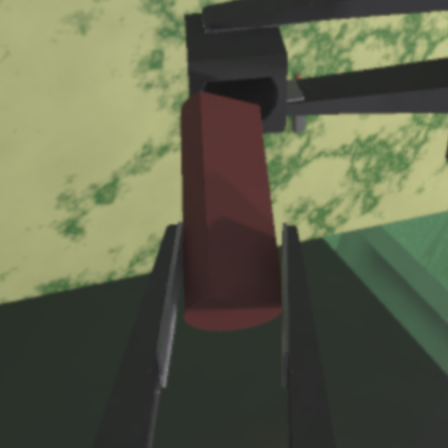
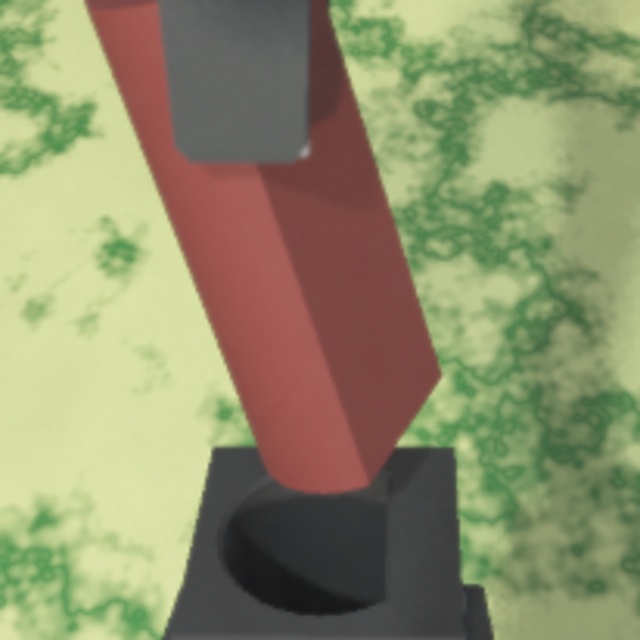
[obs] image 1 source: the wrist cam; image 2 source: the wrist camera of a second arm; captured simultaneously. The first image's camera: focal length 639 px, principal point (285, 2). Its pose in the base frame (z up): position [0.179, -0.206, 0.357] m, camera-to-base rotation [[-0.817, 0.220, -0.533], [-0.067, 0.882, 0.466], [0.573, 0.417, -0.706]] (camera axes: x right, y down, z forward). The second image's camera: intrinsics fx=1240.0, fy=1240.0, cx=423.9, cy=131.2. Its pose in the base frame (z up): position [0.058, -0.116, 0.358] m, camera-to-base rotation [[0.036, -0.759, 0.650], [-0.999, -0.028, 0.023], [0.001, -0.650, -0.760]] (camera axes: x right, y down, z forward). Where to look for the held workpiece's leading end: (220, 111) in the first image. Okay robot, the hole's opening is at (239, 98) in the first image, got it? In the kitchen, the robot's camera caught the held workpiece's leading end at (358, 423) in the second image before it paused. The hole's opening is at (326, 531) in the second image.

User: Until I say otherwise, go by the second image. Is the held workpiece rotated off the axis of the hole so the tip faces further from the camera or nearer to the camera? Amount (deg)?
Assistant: 3 deg nearer
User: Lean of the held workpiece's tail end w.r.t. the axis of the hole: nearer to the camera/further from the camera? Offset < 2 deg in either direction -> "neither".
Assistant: Further
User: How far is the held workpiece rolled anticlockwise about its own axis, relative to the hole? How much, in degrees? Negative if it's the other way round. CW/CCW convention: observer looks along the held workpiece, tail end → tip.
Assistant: -27
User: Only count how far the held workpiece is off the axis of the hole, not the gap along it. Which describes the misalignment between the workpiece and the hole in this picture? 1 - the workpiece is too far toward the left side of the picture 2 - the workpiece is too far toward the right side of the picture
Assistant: 2
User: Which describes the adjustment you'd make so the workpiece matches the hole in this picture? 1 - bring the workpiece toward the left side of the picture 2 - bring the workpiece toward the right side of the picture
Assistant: 1
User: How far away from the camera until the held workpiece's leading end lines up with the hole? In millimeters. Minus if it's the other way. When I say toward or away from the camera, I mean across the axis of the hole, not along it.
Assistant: -5.4
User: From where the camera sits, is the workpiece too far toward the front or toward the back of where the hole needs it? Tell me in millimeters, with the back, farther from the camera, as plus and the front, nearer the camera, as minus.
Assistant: +5.4 mm
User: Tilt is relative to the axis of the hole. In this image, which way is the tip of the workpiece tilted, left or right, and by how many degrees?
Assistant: Right, 16 degrees
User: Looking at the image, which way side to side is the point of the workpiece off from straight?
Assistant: Right
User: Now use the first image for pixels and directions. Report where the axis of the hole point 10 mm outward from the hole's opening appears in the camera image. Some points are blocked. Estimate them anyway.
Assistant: (243, 122)
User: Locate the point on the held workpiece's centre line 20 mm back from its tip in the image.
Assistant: (225, 184)
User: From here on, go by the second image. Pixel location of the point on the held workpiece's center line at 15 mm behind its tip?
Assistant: (313, 292)
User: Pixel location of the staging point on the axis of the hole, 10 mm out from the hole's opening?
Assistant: (325, 447)
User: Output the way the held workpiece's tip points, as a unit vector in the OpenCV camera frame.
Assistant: [0.26, 0.89, 0.38]
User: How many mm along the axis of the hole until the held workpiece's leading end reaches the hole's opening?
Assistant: 8.3 mm
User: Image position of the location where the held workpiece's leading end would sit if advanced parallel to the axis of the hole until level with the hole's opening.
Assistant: (359, 491)
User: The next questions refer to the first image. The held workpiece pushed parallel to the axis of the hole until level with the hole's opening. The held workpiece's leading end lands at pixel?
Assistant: (217, 91)
